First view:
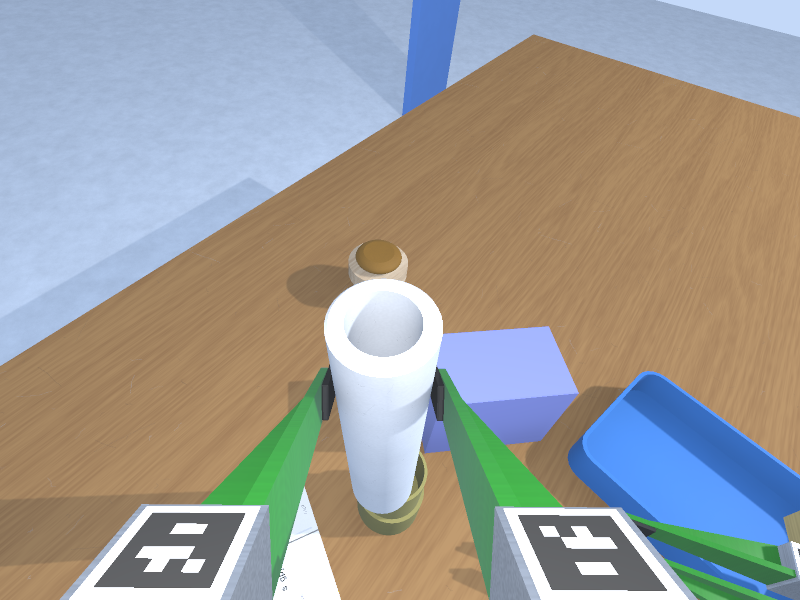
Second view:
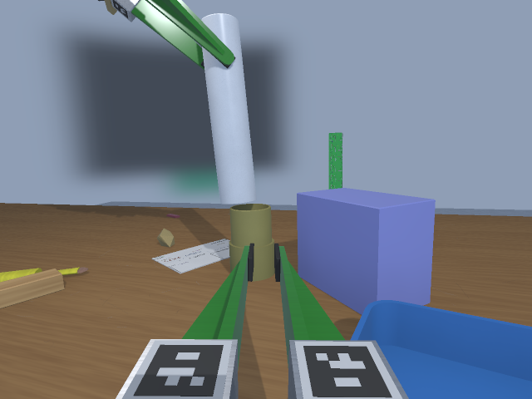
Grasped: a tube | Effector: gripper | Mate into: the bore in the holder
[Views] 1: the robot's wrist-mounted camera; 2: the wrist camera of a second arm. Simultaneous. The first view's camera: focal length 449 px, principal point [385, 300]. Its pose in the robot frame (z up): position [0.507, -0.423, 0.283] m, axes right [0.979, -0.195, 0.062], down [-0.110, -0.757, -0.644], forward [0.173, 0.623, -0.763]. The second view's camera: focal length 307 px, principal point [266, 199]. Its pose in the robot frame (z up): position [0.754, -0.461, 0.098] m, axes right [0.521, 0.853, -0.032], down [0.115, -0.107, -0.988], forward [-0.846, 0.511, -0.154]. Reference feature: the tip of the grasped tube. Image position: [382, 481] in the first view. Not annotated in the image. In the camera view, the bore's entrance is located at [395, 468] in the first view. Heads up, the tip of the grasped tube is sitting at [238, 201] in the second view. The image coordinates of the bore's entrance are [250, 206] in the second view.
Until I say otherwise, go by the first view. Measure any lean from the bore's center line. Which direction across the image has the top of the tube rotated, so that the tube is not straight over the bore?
Left

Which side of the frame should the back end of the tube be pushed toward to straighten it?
Right

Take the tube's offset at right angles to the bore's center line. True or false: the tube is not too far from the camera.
True

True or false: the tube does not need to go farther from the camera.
False

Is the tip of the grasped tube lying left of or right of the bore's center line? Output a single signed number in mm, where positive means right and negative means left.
-5

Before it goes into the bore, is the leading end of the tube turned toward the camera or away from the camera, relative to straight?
away

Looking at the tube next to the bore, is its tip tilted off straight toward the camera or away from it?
Its tip is tilted off away from the camera.
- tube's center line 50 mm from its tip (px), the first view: [382, 445]
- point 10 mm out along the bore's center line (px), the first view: [396, 461]
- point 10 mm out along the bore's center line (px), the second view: [249, 194]
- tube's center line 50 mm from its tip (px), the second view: [231, 138]
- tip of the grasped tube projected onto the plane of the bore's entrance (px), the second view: [238, 206]
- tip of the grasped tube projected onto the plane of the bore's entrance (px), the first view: [381, 484]

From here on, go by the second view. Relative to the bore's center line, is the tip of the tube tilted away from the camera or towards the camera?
towards

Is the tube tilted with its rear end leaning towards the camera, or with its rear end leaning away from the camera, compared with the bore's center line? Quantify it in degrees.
away, 2°

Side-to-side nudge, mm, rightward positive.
9 mm

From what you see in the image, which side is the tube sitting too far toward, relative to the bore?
The left
